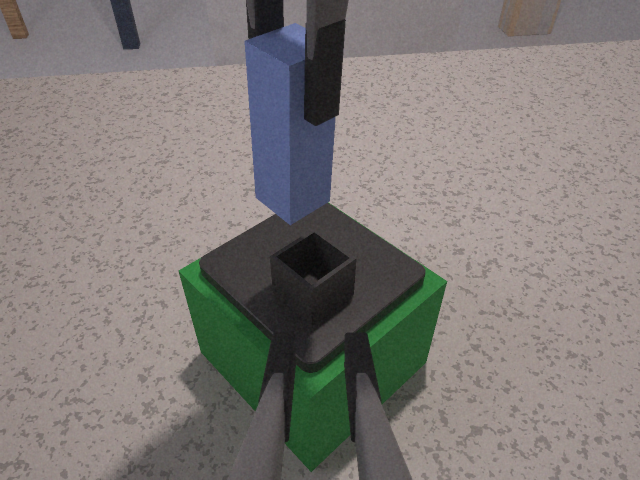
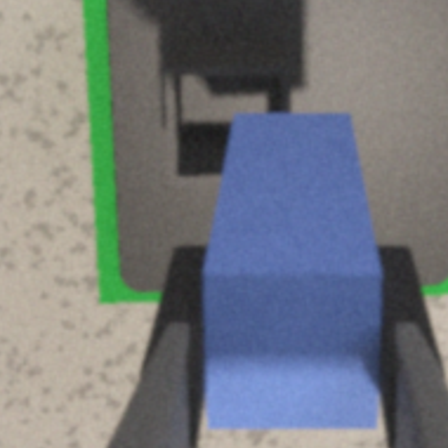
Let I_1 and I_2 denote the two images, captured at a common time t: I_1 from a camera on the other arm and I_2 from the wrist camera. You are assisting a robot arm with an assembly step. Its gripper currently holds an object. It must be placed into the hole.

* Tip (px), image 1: (292, 199)
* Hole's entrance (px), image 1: (313, 257)
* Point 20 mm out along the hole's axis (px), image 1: (312, 230)
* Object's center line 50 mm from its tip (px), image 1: (292, 118)
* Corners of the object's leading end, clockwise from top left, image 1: (255, 197), (295, 176), (329, 201), (290, 225)
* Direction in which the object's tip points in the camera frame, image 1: [-0.04, 0.70, 0.72]
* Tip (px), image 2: (292, 167)
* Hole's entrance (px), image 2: (228, 126)
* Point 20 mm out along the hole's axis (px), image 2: (227, 150)
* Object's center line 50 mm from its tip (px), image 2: (292, 256)
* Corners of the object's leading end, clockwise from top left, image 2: (234, 112), (350, 112), (348, 219), (236, 219)
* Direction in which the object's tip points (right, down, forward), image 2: [0.00, -0.25, 0.97]
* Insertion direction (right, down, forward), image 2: [-0.05, -0.26, 0.97]
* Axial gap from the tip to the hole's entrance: 31.7 mm
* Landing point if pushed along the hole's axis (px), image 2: (286, 127)
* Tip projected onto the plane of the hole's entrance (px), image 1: (294, 242)
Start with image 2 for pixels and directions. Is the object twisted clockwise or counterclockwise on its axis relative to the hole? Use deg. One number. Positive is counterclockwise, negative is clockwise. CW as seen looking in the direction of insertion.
0.0
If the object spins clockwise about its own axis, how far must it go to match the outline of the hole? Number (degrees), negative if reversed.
0.0
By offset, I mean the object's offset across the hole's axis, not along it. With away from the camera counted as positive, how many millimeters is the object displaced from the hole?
1.2 mm
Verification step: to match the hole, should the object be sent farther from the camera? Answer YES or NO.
NO
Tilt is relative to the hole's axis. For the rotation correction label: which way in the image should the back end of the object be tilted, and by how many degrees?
Right, 3.0°
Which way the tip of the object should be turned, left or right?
It should be turned to the left.
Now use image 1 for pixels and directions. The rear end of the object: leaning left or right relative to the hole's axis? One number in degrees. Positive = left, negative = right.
-1.9
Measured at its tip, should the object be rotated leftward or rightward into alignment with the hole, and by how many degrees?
Rightward, 1.9°
